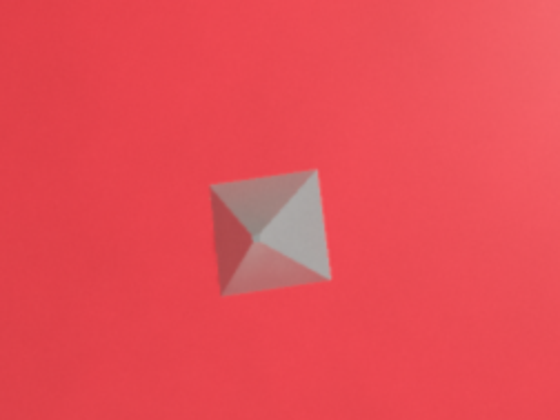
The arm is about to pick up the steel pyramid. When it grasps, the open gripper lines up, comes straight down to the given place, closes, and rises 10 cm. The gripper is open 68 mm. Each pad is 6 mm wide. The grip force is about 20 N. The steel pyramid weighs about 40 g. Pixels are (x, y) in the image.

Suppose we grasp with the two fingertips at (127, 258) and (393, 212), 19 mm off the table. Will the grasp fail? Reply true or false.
true
